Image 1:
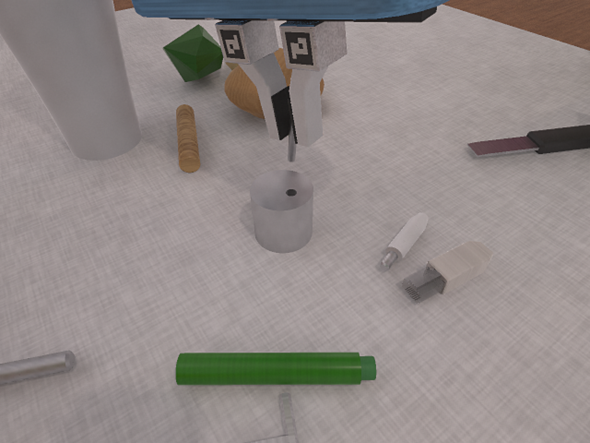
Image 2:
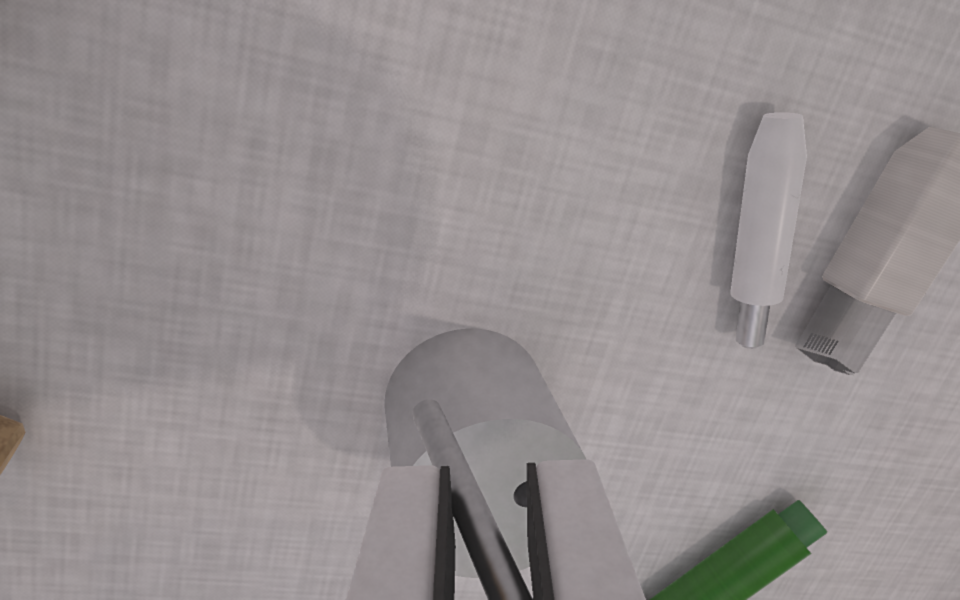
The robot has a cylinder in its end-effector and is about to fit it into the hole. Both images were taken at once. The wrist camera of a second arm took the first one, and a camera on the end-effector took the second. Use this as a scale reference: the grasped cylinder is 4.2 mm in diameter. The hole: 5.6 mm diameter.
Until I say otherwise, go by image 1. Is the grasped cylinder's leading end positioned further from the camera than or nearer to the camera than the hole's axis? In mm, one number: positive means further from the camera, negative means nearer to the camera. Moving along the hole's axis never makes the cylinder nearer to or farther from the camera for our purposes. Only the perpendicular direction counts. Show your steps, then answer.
Image 1: tip at (291, 159), hole at (291, 192)
Image 2: tip at (425, 409), hole at (530, 493)
Let g be the gap along the axis, d the offset away from image 1's camera, and s the offset to the right in image 1
s ≈ 0.4 mm
In image 1 it looks 17.8 mm out along the axis: 0.76 g + 0.65 d = 17.8
In image 2 it looks -16.1 mm out along the axis: 0.69 g - 0.67 d - 0.29 s = -16.1
Solving: g = 1.6 mm, d = 25.5 mm
=> 25.5
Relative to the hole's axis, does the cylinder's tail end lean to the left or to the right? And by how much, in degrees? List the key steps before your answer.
Tip at (291, 159)
10 mm back along its center line: (292, 146)
If it were straight, that would be at (291, 144)
The difference has a component of 1.2 px to the right
At about 1.9 px/mm, that's 1.2 / 1.9 = 0.6 mm
Its tail end leans asin(0.6 / 10) = 3° that way, so its tip points to the left
=> Right, 3°
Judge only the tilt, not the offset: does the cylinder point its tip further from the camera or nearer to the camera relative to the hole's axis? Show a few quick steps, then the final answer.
If it were straight, the cylinder would be seen about 54° from end-on
It's seen about 46° from end-on
Its tail end leans 54 - 46 = 8° nearer to the camera, so its tip points further from the camera
=> Further
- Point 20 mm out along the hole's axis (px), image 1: (290, 159)
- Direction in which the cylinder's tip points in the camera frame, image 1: [-0.05, 0.59, 0.81]
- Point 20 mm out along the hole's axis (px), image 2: (567, 592)
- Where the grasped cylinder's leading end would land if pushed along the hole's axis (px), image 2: (424, 403)
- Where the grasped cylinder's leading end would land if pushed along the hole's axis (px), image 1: (291, 162)
